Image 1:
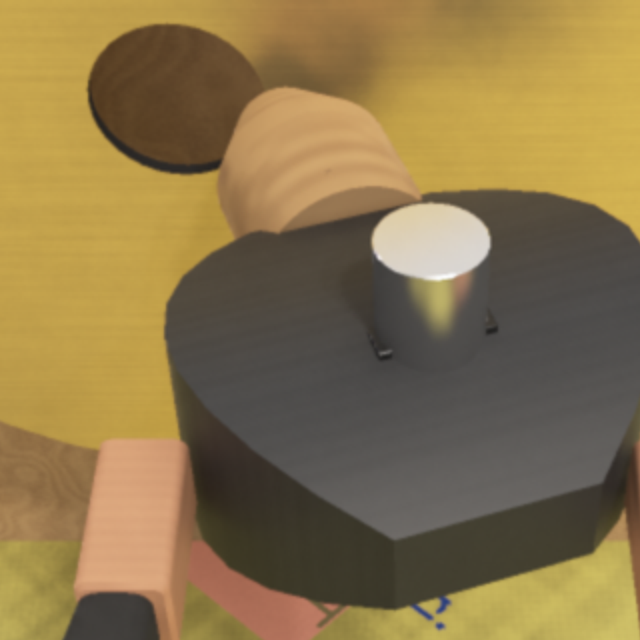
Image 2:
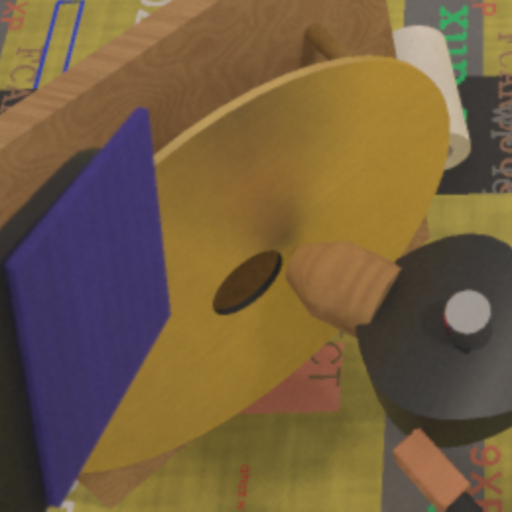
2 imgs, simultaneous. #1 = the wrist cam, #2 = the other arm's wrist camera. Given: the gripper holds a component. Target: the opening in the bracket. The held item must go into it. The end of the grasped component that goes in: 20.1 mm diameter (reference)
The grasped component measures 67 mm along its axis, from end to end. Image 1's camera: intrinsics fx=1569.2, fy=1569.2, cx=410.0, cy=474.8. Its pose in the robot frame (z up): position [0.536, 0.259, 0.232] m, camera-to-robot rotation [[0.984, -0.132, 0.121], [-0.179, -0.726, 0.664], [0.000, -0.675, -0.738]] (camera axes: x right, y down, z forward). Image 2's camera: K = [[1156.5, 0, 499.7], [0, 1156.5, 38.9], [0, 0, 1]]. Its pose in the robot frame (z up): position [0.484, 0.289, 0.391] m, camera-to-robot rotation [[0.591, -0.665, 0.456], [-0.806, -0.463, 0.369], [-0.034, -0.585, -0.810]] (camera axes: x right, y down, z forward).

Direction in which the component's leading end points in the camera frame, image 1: [-0.34, -0.69, 0.63]
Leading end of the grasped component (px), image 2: (297, 262)
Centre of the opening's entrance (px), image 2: (248, 283)
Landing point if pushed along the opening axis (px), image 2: (287, 252)

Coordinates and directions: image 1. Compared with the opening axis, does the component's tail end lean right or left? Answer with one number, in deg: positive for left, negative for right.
-19
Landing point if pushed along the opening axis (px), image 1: (281, 106)
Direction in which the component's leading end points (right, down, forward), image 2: [-0.89, -0.35, 0.29]
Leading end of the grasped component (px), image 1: (279, 126)

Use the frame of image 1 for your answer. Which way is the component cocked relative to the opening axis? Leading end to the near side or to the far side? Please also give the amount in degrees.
4 deg to the far side

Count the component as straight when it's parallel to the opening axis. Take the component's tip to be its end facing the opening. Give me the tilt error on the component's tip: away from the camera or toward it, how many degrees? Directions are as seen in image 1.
Away from the camera, 4°
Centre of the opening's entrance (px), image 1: (177, 102)
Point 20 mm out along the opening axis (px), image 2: (297, 338)
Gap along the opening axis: 3.8 mm
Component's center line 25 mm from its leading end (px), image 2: (383, 304)
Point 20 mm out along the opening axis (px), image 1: (158, 209)

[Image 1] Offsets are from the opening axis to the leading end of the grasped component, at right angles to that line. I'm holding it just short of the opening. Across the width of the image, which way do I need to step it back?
To the left.

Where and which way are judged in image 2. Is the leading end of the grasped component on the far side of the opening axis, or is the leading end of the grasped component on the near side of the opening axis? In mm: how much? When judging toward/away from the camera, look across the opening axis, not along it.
2.2 mm to the far side

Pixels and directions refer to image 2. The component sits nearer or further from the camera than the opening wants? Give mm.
Further, 2.2 mm.
